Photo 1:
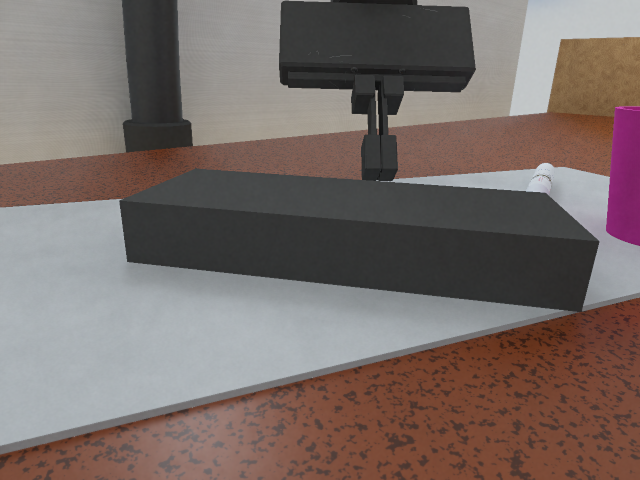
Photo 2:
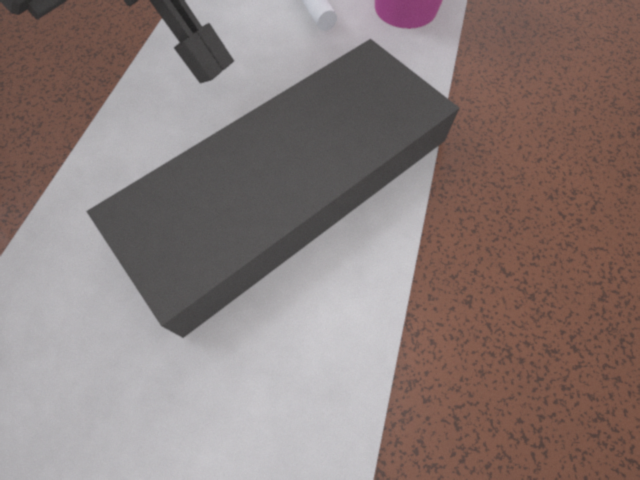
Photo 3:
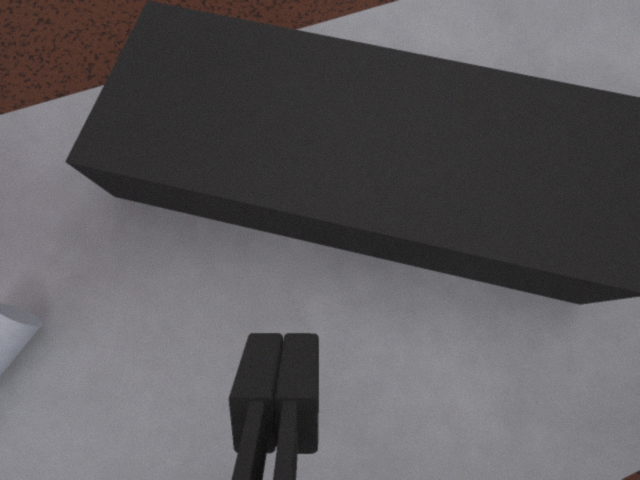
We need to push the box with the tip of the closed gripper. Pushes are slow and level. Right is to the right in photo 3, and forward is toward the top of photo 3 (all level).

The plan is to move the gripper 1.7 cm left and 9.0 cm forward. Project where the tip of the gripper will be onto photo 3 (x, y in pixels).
(247, 116)

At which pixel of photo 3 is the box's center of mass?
(360, 150)

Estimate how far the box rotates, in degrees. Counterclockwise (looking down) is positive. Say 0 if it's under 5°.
-24

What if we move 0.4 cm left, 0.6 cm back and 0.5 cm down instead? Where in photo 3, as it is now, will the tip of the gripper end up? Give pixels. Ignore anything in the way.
(271, 378)
